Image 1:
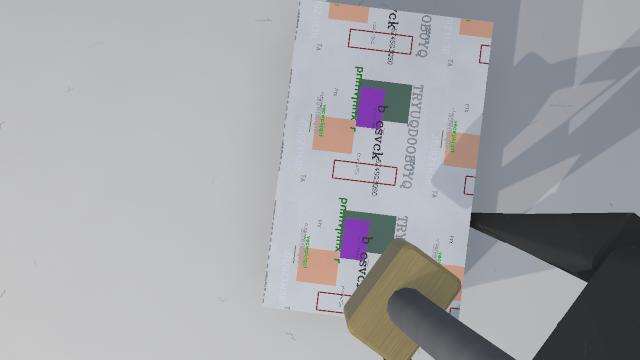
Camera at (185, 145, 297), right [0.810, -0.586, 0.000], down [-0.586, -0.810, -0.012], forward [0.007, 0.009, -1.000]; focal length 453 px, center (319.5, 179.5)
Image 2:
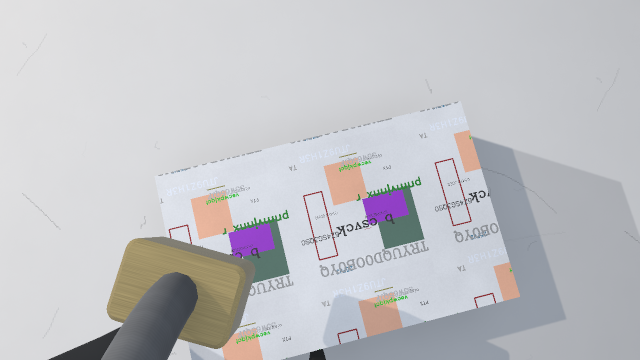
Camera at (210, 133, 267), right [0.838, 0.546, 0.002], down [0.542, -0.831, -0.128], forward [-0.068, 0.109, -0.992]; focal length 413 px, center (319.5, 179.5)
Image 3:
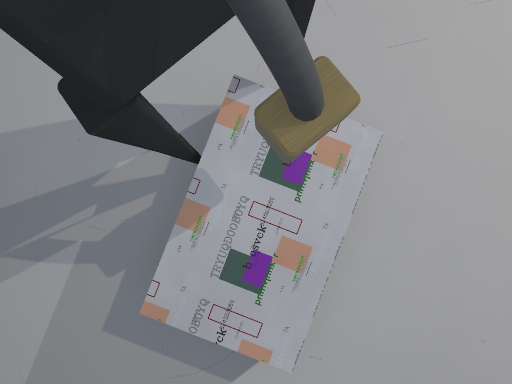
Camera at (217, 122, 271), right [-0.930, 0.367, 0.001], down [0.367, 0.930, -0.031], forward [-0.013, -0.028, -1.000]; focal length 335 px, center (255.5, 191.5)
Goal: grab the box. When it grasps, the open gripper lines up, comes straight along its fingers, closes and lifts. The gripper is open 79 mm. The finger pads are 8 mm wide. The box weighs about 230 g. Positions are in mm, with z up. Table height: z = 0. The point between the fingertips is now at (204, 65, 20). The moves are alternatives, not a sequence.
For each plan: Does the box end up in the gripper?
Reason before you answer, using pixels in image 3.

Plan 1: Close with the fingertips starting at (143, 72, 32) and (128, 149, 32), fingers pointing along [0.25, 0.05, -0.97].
Open fingertips: (325, 99) and (385, 191)
Their height above the table: 32 mm
Way in: clear.
The fingers overlap it by 20 mm from their tips.
They meet a corner or a slope.
That's too steep for friction to hold.
Answer: No

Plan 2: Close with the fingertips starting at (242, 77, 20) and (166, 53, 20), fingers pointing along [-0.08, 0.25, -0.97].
Open fingertips: (203, 158) and (284, 92)
Their height above the table: 20 mm
Way in: clear.
The fingers overlap it by 32 mm from their tips.
They meet a corner or a slope.
That's too steep for friction to hold.
Answer: No
